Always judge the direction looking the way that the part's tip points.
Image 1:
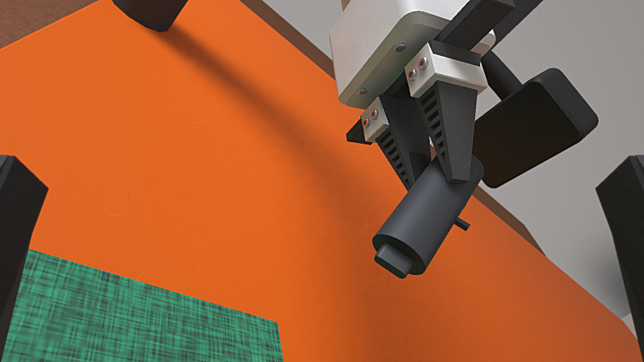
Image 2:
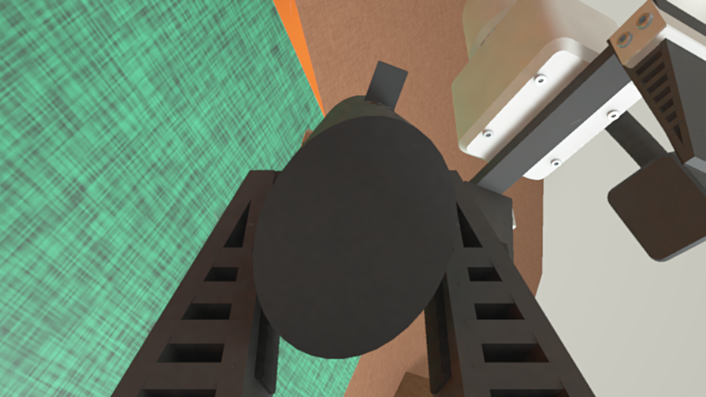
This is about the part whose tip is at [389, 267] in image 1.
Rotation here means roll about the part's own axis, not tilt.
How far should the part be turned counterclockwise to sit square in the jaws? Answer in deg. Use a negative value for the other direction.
+20
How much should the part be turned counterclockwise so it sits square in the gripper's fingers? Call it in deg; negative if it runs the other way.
+20
